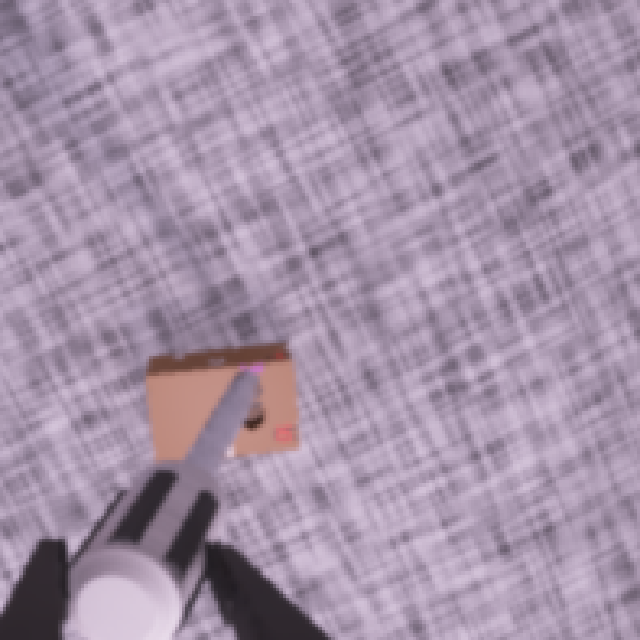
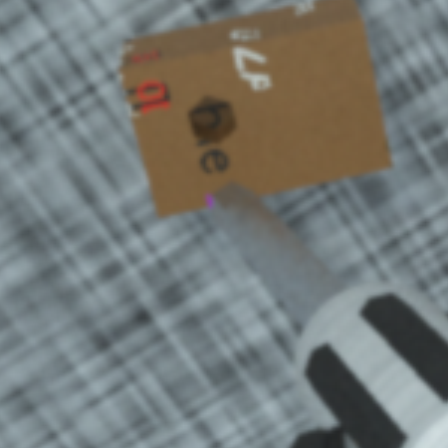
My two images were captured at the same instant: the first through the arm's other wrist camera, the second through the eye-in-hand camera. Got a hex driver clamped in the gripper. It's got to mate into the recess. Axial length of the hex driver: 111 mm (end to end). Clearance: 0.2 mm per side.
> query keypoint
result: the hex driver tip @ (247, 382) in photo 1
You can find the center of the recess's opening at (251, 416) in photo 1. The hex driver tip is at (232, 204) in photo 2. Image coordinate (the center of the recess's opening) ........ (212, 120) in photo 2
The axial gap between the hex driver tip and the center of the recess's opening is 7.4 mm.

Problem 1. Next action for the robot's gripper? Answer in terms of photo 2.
Swing the hex driver's back end 11 deg left and 4 deg to the far side, pivoting on its tip. Twist it 10 deg counterclockwise, as seen from its back end. Move the hex driver 0.002 m left and 0.010 m to the near side. Then guide it straight in.
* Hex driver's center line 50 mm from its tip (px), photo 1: (203, 461)
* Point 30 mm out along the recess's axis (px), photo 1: (255, 456)
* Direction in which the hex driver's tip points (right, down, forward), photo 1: [0.30, -0.12, 0.95]
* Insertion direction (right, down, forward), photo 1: [0.11, -0.07, 0.99]
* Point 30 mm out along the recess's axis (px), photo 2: (215, 181)
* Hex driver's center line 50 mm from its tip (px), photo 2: (322, 303)
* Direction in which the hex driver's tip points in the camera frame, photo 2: [-0.33, -0.36, 0.88]
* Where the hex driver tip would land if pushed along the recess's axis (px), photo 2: (231, 188)
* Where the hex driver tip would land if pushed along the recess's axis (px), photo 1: (246, 374)
